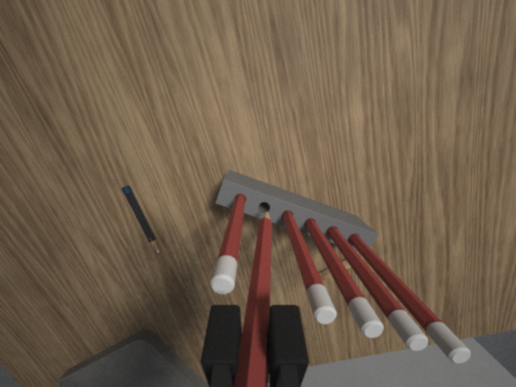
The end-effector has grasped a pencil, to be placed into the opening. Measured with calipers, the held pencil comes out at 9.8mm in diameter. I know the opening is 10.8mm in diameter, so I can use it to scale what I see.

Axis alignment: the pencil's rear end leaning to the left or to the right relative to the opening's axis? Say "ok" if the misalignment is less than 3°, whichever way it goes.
left

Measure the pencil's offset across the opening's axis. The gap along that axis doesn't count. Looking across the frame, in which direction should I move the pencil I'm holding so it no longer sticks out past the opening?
To the left.

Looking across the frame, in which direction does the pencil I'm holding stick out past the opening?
To the right.

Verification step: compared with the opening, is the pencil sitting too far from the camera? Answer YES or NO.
NO

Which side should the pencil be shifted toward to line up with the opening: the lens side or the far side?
the far side

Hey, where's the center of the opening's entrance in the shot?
x=264, y=207

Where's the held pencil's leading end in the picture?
x=266, y=210

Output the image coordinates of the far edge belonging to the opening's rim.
x=264, y=212

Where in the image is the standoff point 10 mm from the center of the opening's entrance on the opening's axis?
x=264, y=211

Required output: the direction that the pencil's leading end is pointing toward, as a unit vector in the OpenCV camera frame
[0.09, -0.30, 0.95]

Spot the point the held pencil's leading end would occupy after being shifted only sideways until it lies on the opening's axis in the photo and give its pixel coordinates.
x=264, y=212

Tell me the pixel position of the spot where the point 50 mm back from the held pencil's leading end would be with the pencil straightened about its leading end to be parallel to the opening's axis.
x=271, y=243

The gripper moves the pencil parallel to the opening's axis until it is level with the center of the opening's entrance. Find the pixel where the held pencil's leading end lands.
x=266, y=205
